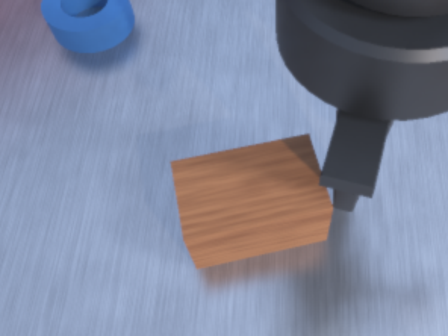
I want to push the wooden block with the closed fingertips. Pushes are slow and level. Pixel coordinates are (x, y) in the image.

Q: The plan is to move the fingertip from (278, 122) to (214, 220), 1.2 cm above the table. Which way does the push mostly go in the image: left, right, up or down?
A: down

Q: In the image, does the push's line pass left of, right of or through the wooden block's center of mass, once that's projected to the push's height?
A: Left of it

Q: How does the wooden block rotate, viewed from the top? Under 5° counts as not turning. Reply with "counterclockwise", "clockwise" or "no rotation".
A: counterclockwise
